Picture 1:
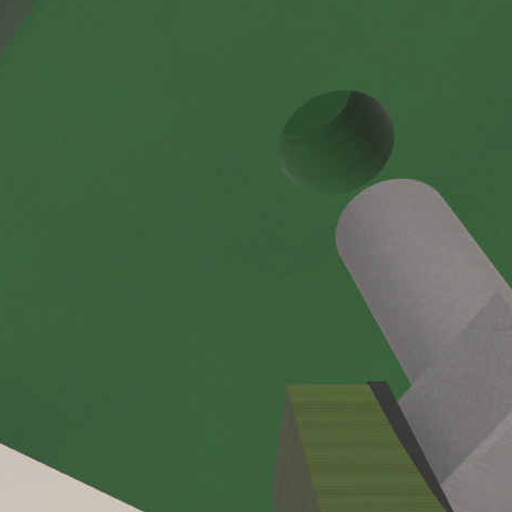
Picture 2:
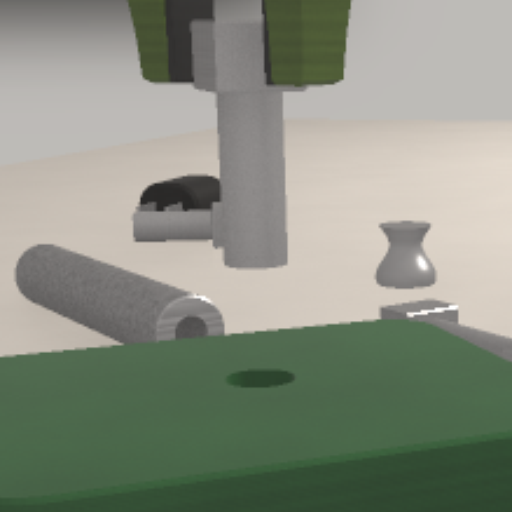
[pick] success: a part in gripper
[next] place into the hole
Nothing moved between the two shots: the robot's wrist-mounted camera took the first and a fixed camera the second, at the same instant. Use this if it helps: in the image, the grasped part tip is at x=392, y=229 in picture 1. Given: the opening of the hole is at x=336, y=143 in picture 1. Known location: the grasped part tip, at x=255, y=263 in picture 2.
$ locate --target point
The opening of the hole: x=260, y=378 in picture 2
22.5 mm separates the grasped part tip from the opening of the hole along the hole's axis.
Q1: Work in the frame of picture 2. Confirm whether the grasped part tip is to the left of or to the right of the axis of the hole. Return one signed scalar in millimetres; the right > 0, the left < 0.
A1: 0
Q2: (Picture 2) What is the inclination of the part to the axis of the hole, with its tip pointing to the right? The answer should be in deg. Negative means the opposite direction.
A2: 0
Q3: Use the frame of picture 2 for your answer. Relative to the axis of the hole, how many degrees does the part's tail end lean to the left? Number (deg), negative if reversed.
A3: 0
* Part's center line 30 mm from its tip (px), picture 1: x=496, y=389
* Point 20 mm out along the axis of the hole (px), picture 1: x=384, y=219
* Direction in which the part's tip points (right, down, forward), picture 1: [-0.01, -0.48, 0.88]
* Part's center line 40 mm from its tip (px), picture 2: x=247, y=43
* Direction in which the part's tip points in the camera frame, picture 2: [0.00, 0.96, 0.29]
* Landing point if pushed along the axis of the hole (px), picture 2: x=261, y=378
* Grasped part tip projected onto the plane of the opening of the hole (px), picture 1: x=337, y=143
